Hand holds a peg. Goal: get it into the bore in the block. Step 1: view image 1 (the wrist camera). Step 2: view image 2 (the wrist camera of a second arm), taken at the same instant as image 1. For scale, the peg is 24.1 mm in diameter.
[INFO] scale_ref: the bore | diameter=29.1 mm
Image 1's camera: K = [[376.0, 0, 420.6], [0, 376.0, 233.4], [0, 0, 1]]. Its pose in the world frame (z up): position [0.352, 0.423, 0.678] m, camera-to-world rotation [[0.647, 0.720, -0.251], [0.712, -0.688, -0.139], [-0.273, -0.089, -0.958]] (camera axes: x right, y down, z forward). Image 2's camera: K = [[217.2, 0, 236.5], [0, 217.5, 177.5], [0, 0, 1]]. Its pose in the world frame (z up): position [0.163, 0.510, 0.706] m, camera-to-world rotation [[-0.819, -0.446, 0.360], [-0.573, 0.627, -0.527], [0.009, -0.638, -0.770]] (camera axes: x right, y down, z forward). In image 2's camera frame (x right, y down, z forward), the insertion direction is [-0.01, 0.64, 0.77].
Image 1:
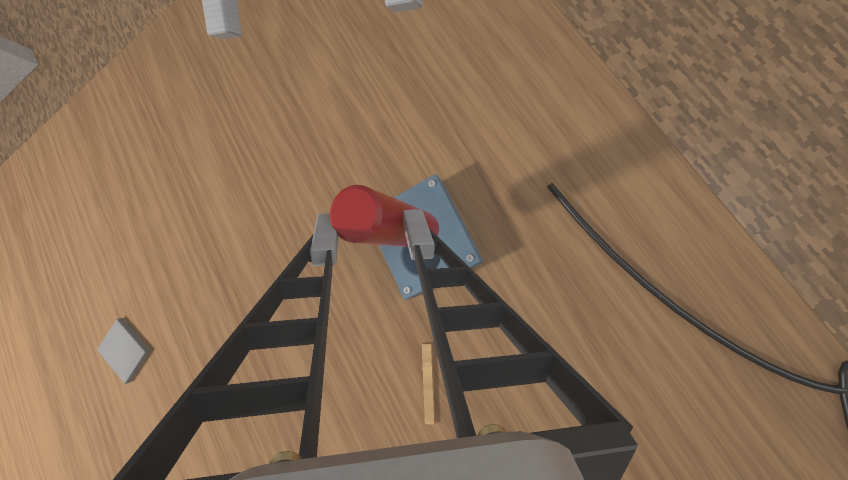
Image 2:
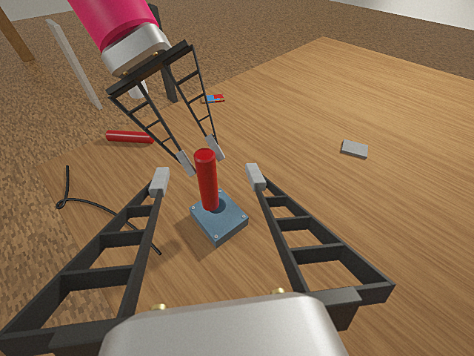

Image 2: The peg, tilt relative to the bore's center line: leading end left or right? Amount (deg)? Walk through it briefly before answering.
Leading end at [210, 204]
50 mm back along its center line: [207, 182]
If it were straight, that would be at [207, 183]
The difference has a component of 0.6 px right
At about 0.8 px/mm, that's 0.6 / 0.8 = 0.7 mm
Its tail end leans asin(0.7 / 50) = 1° that way, so its leading end points left
Answer: left, 1°
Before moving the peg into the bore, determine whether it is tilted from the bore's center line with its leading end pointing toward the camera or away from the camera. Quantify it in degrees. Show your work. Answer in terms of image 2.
Leading end at [210, 204]
50 mm back along its center line: [207, 182]
If it were straight, that would be at [207, 183]
The difference has a component of 1.0 px away from the camera
At about 0.62 px/mm, that's 1.0 / 0.62 = 1.6 mm
Its tail end leans asin(1.6 / 50) = 2° that way, so its leading end points toward the camera
Answer: toward, 2°
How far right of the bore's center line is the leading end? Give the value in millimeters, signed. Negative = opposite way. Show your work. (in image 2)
Leading end at [210, 204], bore at [216, 205]
Gap along the axis ≈ 27.9 mm
Pushed straight in, it lands at [212, 214]
Its miss has a component of 5.1 px left
Scale that way ≈ 0.65 px/mm
Offset = 5.1 / 0.65 = 7.8 mm
Answer: -7.8
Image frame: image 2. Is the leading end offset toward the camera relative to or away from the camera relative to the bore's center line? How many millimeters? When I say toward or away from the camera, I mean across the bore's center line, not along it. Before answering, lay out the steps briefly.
Image 2: leading end at [210, 204], bore at [216, 205]
Image 1: leading end at [422, 229], bore at [421, 255]
Let g be the gap along the axis, d the offset away from image 2's camera, and s the offset to the right in image 2
s ≈ -7.9 mm
In image 2 it looks 1.6 mm out along the axis: 0.54 g + 0.84 d + 0.02 s = 1.6
In image 1 it looks -16.6 mm across the axis (down is positive): 1.0 d + 0.09 s = -16.6
Solving: g = 28.0 mm, d = -15.9 mm
Answer: toward, 15.9 mm
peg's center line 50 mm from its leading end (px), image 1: [394, 222]
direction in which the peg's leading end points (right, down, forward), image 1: [0.29, 0.06, 0.96]
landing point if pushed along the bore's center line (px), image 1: [432, 233]
